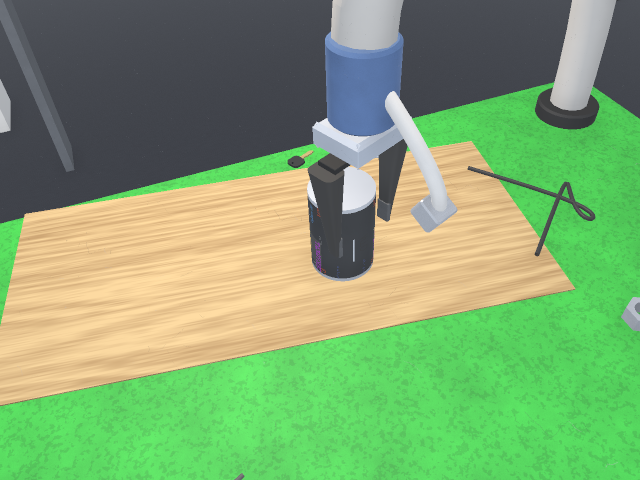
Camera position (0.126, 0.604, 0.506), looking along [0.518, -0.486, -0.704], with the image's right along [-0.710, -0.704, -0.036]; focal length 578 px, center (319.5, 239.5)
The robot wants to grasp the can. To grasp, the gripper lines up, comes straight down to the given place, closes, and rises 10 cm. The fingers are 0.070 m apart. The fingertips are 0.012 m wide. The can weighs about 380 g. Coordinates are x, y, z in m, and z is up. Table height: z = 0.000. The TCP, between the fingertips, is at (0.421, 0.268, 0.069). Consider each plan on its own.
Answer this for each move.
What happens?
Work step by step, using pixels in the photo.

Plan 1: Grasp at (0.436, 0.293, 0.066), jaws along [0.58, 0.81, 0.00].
Open fingertips: (302, 247) and (366, 238)
Their height above the table: 0.066 m
Way in: a finger hits the can at (366, 203).
Answer: A finger hits the can on the way in.

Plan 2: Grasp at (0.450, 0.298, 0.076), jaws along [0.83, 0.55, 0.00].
Open fingertips: (289, 228) and (353, 235)
Their height above the table: 0.076 m
Way in: a finger hits the can at (355, 208).
Answer: A finger hits the can on the way in.
